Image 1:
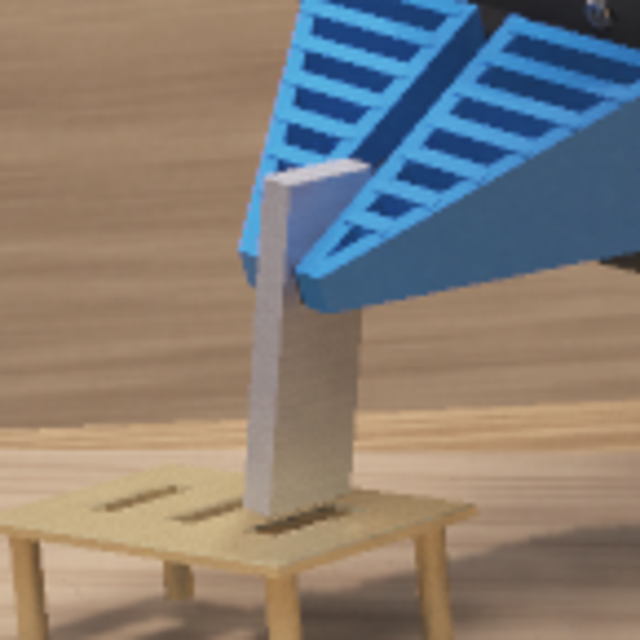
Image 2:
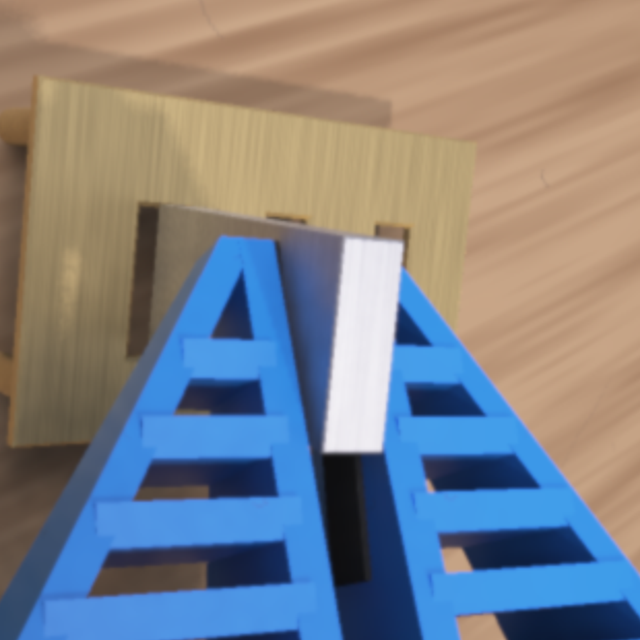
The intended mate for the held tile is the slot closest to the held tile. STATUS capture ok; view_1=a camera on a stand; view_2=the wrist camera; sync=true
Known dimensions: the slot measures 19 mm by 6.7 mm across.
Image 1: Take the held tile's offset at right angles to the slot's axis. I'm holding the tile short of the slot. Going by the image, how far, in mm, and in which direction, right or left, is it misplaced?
1.1 mm, left

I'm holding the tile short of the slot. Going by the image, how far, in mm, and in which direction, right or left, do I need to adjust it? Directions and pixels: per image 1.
1.1 mm, right

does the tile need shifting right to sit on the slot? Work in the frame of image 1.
yes

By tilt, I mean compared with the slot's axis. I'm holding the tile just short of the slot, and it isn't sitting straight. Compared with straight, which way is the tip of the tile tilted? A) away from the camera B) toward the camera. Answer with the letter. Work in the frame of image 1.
A

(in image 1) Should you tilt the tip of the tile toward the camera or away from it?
toward

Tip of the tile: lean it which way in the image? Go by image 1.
Right
